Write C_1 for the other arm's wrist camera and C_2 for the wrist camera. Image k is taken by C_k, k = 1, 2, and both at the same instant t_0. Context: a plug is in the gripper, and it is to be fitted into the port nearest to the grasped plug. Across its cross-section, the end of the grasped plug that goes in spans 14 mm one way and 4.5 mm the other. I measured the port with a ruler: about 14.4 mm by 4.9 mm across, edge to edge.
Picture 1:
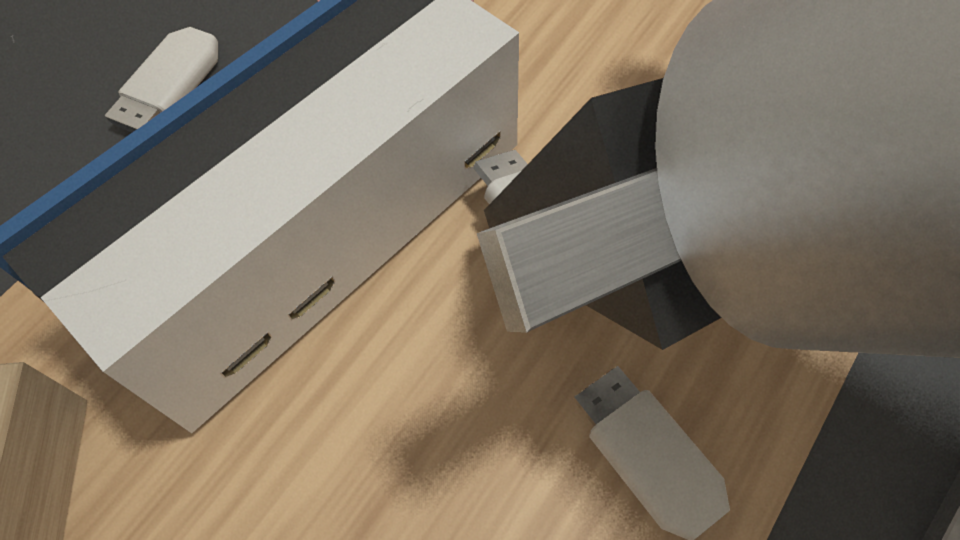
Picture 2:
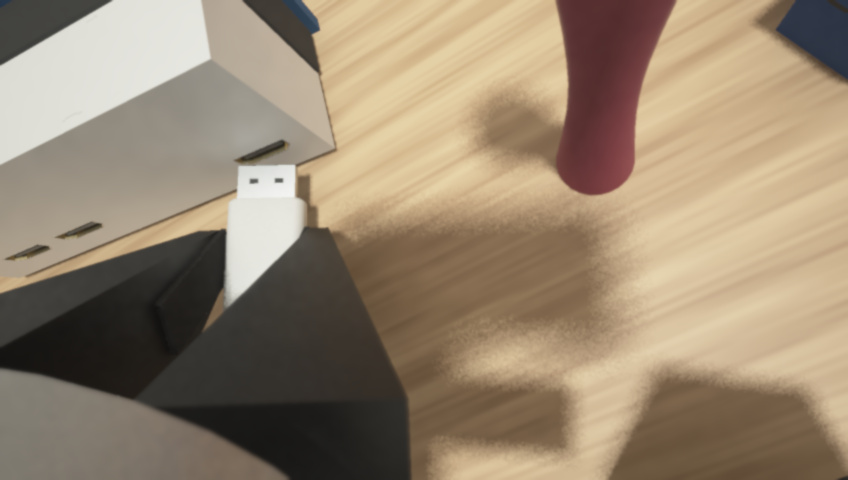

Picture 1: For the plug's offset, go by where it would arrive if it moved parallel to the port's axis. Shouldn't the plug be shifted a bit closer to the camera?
Yes
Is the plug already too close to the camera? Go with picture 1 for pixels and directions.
No
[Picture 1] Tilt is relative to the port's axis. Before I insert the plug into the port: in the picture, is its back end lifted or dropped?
Dropped
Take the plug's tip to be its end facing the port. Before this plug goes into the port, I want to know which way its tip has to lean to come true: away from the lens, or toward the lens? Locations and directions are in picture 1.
Toward the lens
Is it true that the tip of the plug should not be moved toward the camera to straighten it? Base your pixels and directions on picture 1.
No
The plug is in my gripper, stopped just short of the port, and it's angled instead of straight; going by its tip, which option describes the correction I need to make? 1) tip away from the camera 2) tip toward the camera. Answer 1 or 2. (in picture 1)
2
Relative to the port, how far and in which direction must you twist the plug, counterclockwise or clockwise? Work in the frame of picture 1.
Twist it 19° counterclockwise.
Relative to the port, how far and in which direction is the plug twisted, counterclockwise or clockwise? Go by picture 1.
It's twisted 19° clockwise.
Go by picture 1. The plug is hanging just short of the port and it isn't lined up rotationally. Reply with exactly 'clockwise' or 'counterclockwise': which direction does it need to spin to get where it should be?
counterclockwise
